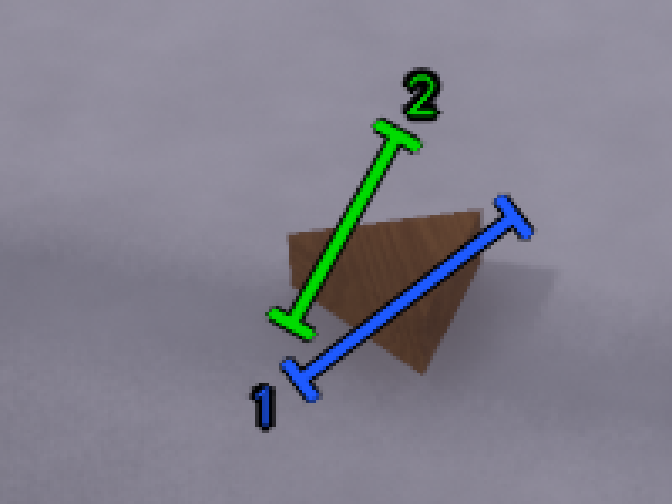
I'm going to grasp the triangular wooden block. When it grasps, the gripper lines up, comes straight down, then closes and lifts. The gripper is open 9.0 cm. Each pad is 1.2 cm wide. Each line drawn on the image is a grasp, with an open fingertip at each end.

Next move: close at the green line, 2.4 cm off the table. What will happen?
The fingers miss it, and close on air.
